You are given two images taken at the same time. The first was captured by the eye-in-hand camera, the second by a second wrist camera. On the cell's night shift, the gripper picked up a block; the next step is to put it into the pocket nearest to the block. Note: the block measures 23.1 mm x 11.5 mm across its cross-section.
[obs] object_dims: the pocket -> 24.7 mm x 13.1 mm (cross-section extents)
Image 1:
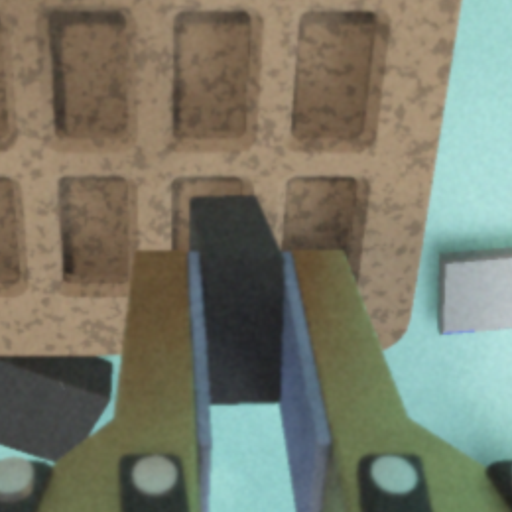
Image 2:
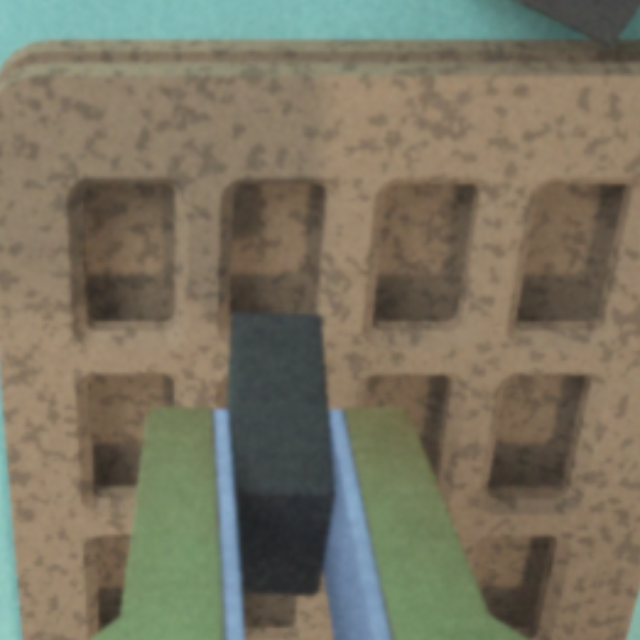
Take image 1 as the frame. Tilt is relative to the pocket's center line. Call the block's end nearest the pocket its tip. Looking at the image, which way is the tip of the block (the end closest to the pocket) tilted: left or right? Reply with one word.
left
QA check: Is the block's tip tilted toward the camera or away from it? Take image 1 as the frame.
The tip is tilted 15° away from the camera.
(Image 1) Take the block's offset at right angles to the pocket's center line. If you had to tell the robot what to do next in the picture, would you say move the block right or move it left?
I'd say move it left.
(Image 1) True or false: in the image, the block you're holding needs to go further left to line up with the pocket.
True
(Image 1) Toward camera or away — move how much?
6.3 mm away from the camera.
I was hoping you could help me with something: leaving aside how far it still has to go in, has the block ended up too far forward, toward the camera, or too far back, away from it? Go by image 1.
forward
